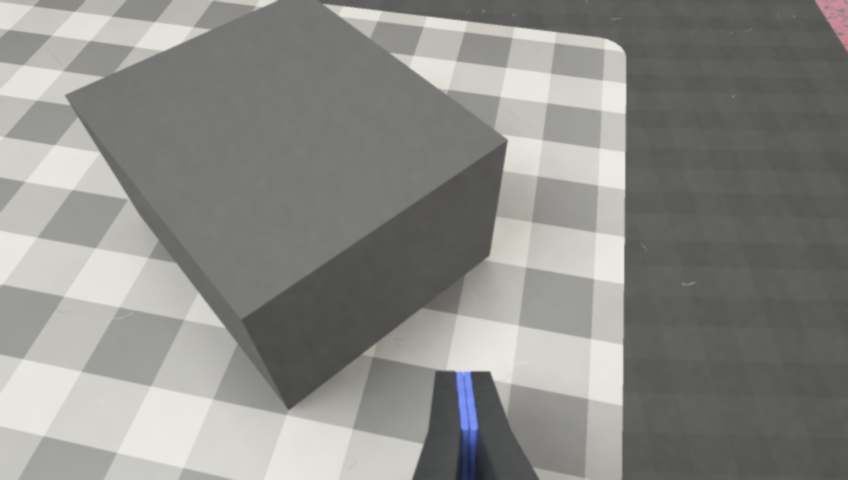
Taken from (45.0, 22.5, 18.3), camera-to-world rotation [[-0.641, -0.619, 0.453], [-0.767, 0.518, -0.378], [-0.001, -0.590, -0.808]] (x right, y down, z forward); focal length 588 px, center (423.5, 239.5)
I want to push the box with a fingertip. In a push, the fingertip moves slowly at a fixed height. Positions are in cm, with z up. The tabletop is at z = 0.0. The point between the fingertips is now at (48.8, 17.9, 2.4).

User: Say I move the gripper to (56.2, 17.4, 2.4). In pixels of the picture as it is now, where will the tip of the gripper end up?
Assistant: (327, 233)

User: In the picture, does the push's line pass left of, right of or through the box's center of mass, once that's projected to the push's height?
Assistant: Through it

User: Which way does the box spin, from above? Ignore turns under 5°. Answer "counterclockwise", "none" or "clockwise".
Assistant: none
